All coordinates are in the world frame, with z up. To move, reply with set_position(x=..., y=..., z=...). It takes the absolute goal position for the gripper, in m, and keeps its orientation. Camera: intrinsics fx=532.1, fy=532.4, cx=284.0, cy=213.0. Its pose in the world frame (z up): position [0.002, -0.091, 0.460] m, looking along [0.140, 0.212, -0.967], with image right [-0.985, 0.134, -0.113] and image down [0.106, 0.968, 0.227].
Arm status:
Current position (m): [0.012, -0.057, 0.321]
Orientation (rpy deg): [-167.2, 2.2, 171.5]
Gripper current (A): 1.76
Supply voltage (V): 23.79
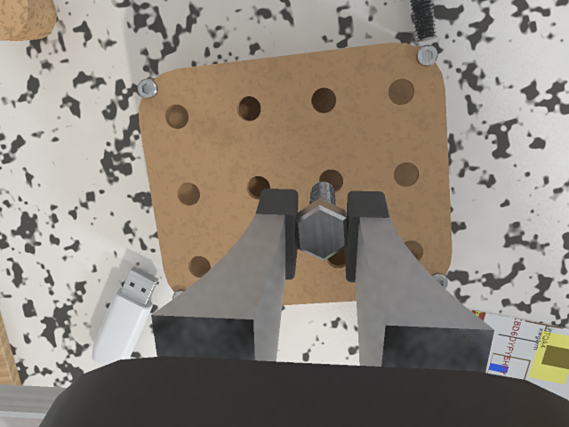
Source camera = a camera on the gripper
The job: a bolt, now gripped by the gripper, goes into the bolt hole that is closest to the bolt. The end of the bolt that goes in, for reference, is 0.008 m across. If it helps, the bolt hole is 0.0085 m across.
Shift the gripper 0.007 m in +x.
set_position(x=0.019, y=-0.057, z=0.321)
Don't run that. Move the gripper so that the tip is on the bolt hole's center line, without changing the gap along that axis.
set_position(x=0.010, y=-0.058, z=0.321)
